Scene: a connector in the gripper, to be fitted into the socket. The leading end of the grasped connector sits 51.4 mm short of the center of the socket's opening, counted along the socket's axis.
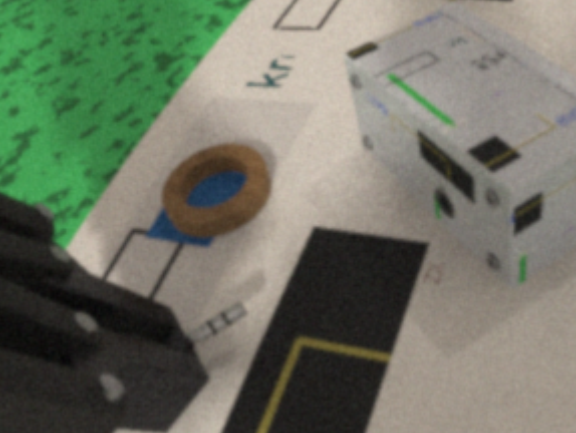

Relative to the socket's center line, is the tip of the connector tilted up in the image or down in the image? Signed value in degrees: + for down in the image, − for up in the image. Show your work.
Tip at (244, 307)
10 mm back along its center line: (205, 332)
If it were straight, that would be at (204, 331)
The difference has a component of 0.9 px down in the image
At about 4.66 px/mm, that's 0.9 / 4.66 = 0.2 mm
Its rear end leans asin(0.2 / 10) = 1° that way, so its tip points up in the image
Answer: -1
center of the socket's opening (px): (444, 203)
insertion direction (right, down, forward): [0.81, -0.51, 0.30]
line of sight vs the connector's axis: 88°
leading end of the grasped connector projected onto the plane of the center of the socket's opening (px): (435, 193)
